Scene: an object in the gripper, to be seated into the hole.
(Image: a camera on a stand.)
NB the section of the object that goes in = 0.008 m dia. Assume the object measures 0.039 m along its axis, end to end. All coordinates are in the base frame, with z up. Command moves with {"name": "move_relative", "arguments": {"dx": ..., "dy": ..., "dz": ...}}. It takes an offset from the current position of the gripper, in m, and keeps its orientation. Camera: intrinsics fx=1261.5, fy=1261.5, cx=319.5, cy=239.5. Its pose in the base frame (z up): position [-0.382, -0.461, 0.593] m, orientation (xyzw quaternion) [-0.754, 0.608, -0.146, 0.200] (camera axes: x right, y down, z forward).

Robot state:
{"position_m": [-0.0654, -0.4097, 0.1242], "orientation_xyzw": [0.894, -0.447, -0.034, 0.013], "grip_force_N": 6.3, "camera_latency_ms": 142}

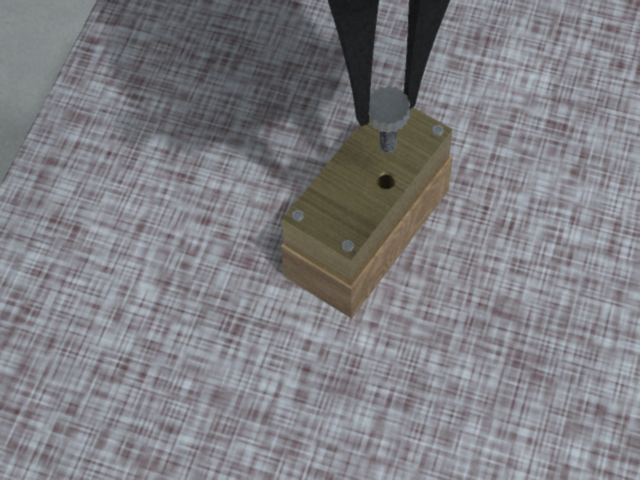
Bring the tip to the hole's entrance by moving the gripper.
{"name": "move_relative", "arguments": {"dx": 0.0018, "dy": 0.0006, "dz": -0.0349}}
